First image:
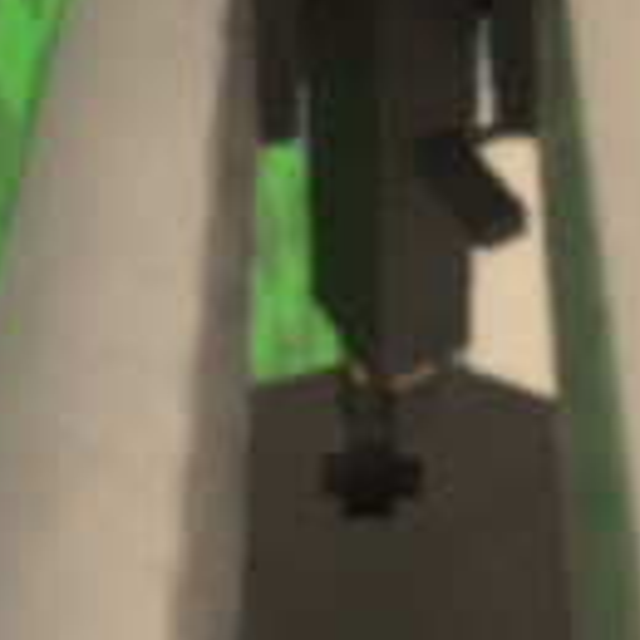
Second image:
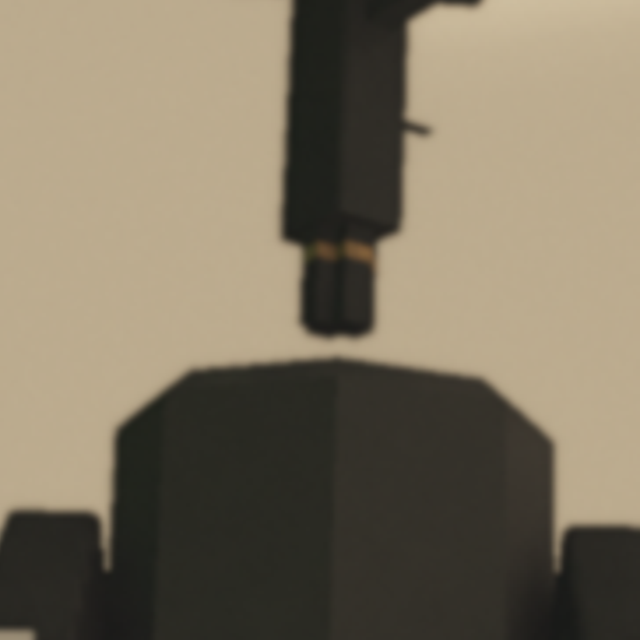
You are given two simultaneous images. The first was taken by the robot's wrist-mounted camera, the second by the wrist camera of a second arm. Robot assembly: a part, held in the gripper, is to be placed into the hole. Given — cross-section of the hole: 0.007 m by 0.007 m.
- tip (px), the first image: [388, 409]
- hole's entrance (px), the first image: [370, 476]
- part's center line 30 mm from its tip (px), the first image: [390, 56]
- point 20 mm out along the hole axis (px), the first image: [366, 262]
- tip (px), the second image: [336, 330]
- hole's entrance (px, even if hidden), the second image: [317, 421]
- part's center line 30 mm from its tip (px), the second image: [349, 4]
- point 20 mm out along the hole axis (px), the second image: [324, 197]
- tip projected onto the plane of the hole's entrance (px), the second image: [334, 419]
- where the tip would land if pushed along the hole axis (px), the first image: [389, 489]
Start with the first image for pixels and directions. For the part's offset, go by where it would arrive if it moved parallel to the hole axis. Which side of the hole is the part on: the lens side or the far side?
the lens side
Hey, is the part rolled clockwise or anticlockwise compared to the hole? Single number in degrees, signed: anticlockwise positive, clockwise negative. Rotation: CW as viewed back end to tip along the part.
+34
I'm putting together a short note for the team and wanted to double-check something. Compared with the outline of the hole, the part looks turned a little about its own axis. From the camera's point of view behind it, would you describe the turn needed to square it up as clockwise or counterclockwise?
Clockwise
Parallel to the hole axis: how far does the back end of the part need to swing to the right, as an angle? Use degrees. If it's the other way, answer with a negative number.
-1
